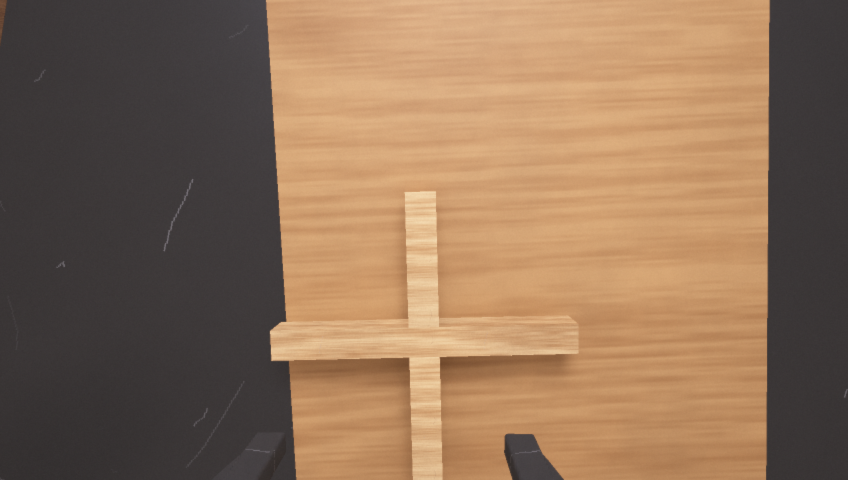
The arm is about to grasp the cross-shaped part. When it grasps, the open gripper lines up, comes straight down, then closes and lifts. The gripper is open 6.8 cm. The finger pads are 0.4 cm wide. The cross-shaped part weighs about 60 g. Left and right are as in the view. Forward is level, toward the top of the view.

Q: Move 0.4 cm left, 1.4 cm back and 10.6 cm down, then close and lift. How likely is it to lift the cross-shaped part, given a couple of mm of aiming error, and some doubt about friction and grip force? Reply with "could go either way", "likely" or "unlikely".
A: unlikely
